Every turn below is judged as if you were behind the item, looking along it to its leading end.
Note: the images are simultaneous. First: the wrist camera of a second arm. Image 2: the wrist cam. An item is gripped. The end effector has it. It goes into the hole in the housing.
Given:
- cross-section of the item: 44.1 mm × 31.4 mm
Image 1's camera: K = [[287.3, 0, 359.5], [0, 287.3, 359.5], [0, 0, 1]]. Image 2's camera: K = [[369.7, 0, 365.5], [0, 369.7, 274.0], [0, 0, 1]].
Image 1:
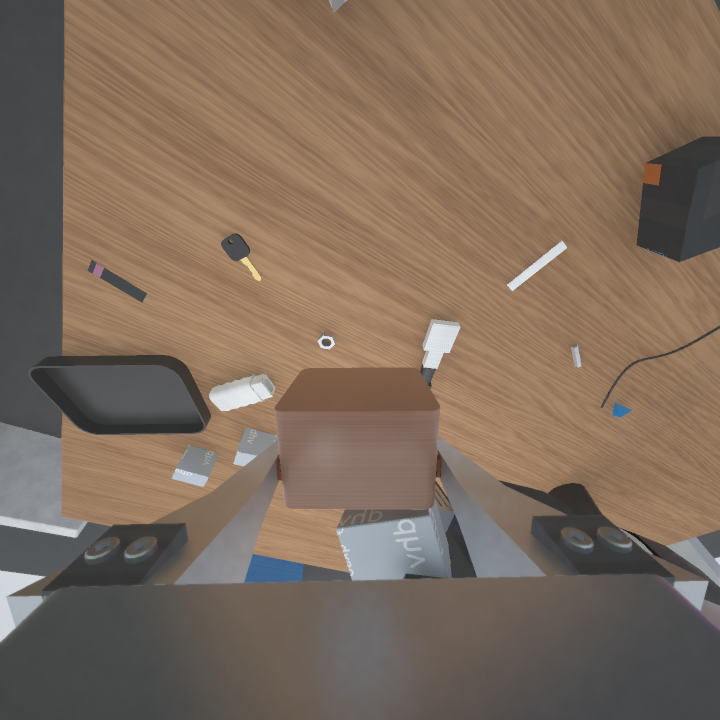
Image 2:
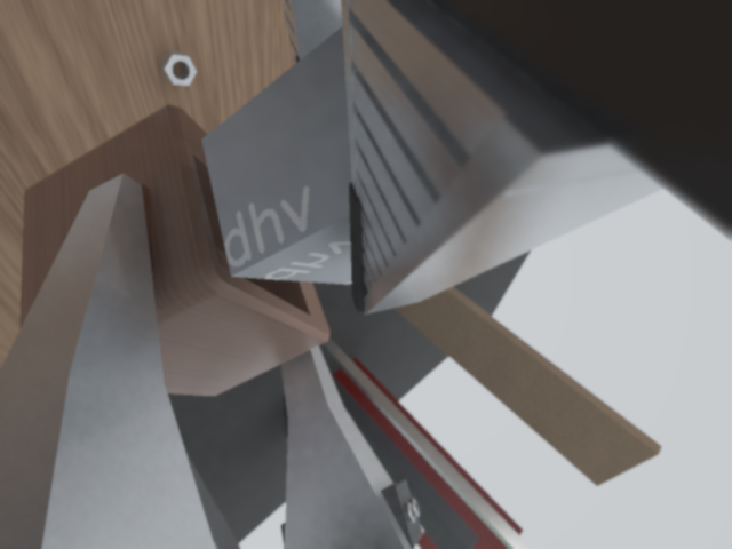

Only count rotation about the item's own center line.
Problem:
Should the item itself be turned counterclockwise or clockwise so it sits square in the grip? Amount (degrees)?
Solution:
clockwise, 22°
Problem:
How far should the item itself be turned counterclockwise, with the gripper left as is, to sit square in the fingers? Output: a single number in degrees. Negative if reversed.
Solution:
-22
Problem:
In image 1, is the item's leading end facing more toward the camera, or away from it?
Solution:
toward
